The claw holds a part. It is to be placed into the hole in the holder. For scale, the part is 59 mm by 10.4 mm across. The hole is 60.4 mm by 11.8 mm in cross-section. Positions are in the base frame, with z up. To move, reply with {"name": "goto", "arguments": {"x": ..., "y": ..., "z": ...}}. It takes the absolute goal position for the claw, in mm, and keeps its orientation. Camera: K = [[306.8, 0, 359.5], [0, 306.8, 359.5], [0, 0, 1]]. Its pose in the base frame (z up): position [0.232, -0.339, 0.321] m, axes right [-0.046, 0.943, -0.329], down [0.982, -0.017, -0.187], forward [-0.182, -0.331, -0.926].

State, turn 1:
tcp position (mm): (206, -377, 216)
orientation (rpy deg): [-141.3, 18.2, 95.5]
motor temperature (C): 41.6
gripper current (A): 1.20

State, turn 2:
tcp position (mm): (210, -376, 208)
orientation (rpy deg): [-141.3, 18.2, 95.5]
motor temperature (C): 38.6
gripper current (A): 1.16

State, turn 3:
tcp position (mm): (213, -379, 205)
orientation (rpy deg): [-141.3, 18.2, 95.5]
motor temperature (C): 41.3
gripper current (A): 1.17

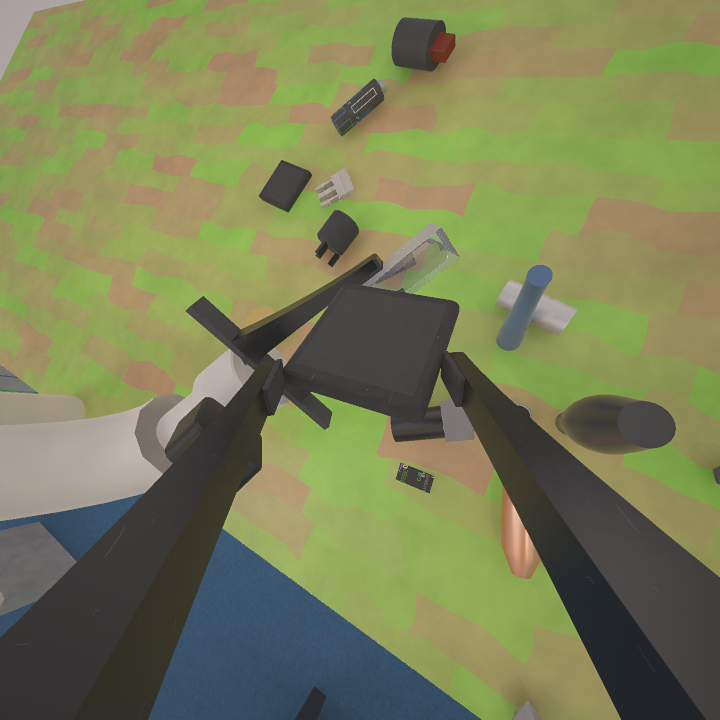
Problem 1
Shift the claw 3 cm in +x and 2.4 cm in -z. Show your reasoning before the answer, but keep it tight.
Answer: Now at (213, -379, 205)
Move by (30, 0, -24)
x: 213 + 30 = 243
y: -379 + 0 = -379
z: 205 - 24 = 181
So: {"name": "goto", "arguments": {"x": 243, "y": -379, "z": 181}}

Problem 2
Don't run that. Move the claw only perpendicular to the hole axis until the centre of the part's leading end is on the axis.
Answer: {"name": "goto", "arguments": {"x": 212, "y": -376, "z": 205}}
